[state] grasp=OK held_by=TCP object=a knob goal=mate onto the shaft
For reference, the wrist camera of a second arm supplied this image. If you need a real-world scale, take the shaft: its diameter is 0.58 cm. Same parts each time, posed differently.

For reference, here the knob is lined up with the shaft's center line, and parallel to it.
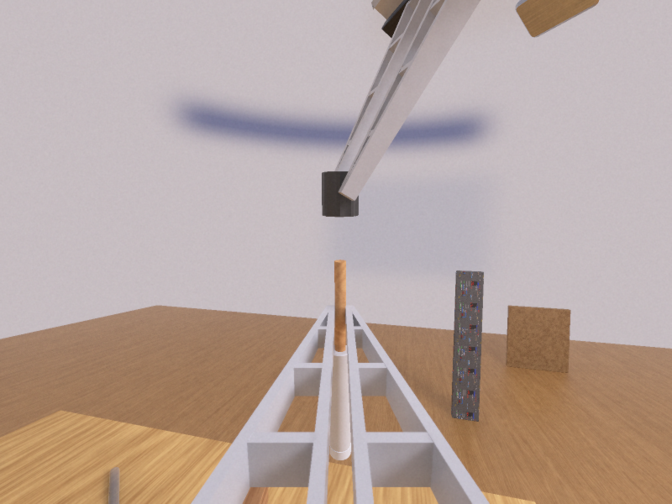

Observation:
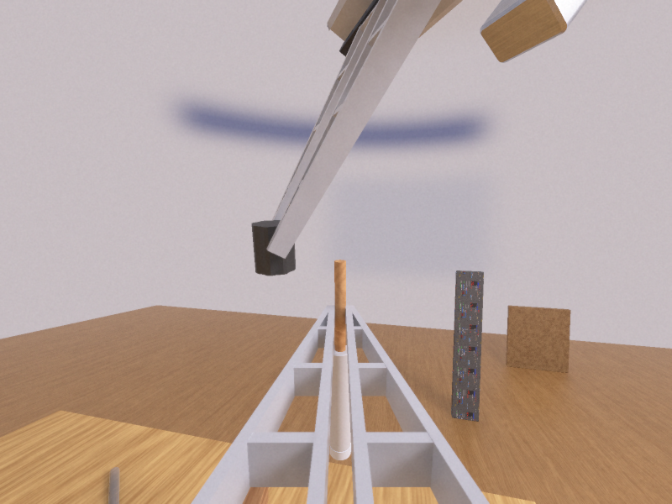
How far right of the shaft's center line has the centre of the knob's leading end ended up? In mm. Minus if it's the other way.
-30
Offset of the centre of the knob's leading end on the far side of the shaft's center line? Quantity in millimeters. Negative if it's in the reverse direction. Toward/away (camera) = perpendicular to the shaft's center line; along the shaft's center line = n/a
-16
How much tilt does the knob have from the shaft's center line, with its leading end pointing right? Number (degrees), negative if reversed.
1

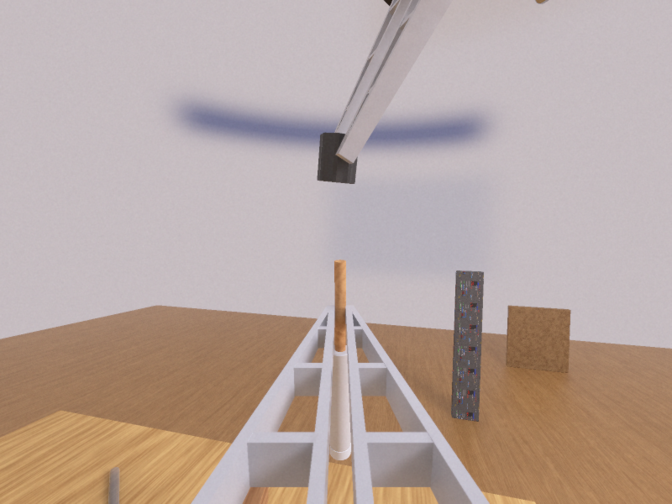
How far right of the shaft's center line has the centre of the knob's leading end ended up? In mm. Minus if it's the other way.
-2
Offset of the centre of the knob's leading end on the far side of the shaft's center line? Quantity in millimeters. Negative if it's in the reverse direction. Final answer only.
-3
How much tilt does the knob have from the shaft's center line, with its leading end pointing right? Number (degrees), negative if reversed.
-5

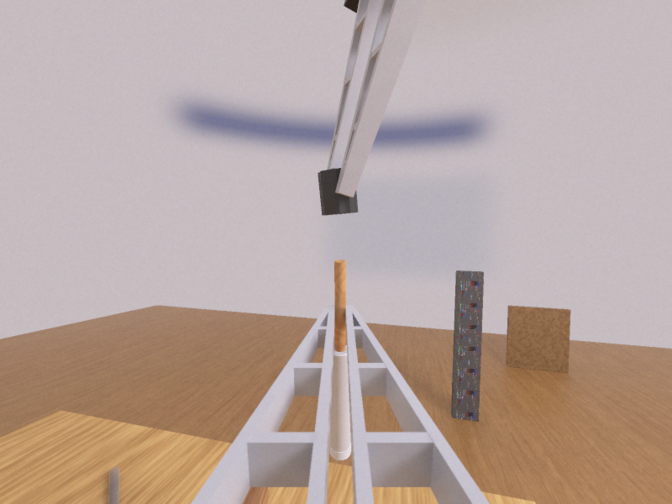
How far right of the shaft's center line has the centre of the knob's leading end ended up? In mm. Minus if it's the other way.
0
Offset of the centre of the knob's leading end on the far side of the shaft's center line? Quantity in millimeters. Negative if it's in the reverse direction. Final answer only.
0
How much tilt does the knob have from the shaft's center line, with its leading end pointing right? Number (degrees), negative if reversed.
5

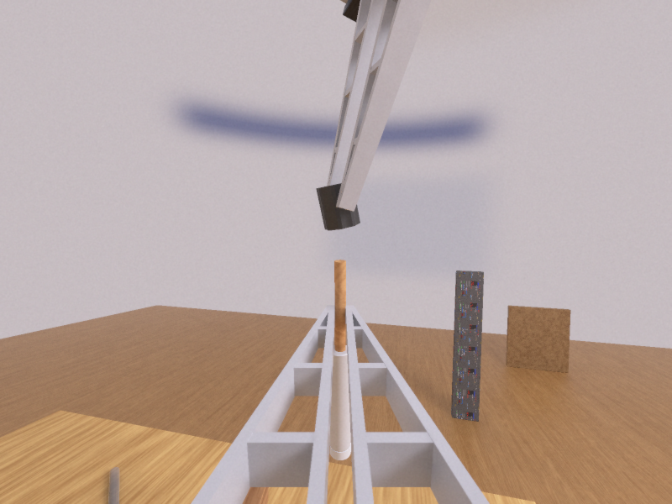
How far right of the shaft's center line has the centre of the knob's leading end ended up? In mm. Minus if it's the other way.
1
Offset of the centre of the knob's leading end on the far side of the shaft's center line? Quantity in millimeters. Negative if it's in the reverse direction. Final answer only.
0
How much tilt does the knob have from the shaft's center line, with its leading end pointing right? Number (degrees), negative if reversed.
11

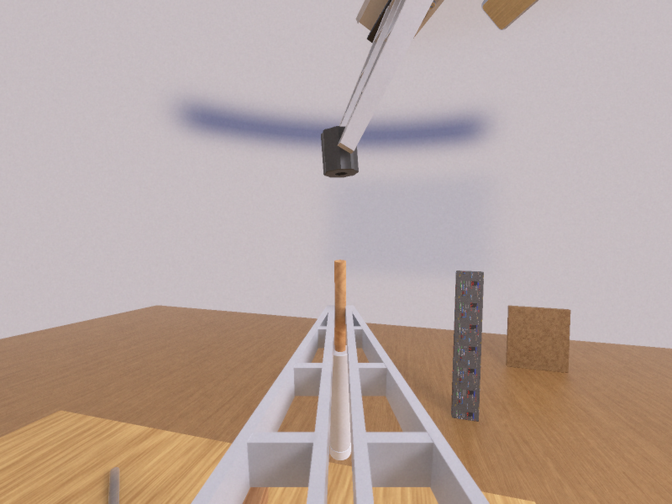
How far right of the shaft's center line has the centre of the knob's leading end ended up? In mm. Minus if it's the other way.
0
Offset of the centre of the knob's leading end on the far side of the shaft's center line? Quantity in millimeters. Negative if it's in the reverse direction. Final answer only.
9
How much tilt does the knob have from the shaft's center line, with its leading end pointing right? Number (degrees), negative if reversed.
4

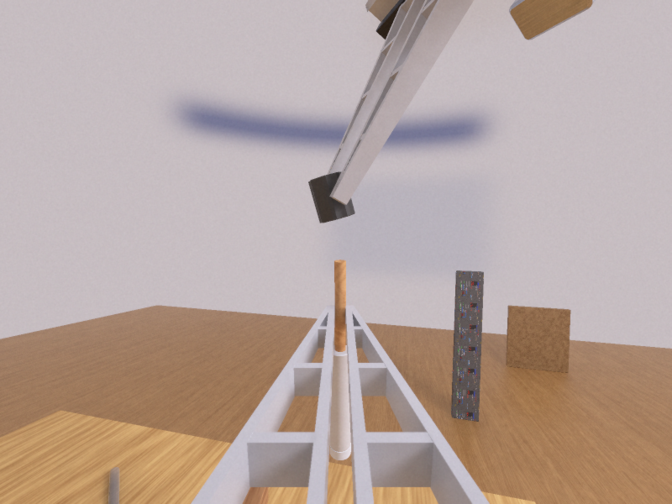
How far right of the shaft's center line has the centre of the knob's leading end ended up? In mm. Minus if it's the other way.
-1
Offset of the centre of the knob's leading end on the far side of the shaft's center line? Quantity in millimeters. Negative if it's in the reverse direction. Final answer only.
-1
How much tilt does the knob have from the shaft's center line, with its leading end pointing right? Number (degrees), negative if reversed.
15

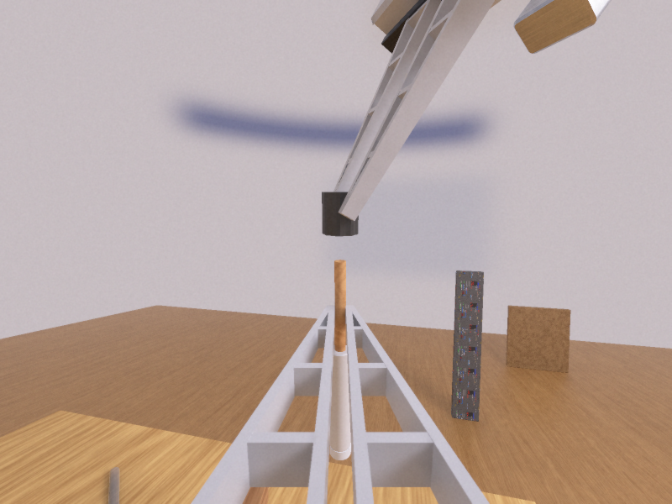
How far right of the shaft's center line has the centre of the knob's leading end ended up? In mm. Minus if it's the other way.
0
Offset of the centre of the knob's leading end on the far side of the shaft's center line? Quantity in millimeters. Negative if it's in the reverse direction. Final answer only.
0
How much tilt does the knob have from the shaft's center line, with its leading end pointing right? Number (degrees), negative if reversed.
0
